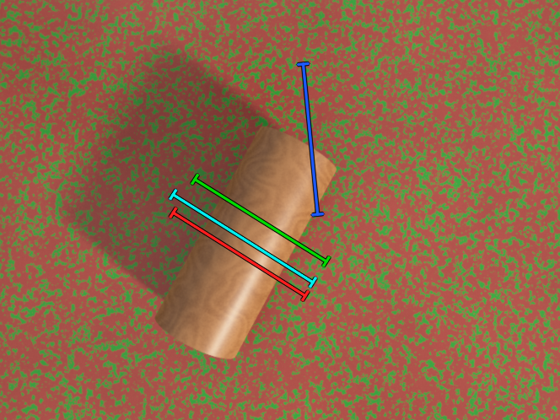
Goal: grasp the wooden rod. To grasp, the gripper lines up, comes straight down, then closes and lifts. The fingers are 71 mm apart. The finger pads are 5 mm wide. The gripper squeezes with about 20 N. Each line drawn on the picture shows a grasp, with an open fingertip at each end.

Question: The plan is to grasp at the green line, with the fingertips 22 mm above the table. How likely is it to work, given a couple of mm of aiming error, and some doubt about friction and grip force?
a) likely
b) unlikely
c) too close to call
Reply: a
